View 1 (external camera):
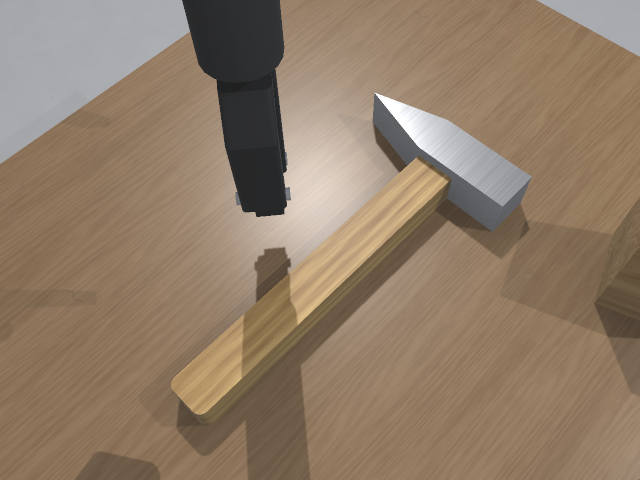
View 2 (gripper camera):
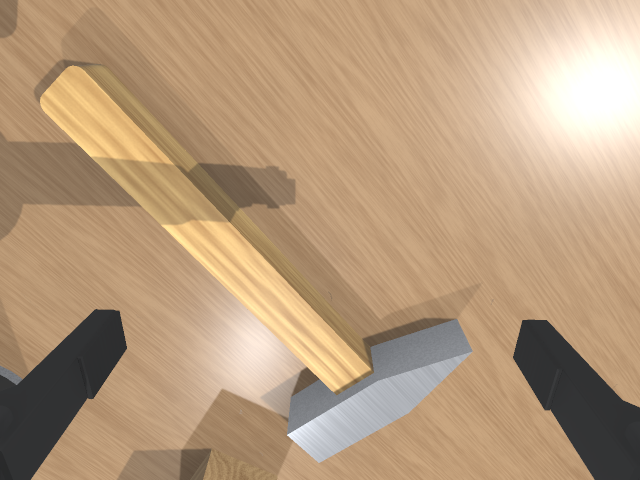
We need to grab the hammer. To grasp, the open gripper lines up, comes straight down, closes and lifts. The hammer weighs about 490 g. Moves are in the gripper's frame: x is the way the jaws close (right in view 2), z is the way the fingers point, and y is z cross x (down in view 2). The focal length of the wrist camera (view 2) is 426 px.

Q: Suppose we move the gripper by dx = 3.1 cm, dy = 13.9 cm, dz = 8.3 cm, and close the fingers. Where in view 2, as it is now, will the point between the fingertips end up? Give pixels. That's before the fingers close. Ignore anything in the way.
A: (372, 451)

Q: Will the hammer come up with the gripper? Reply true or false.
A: false
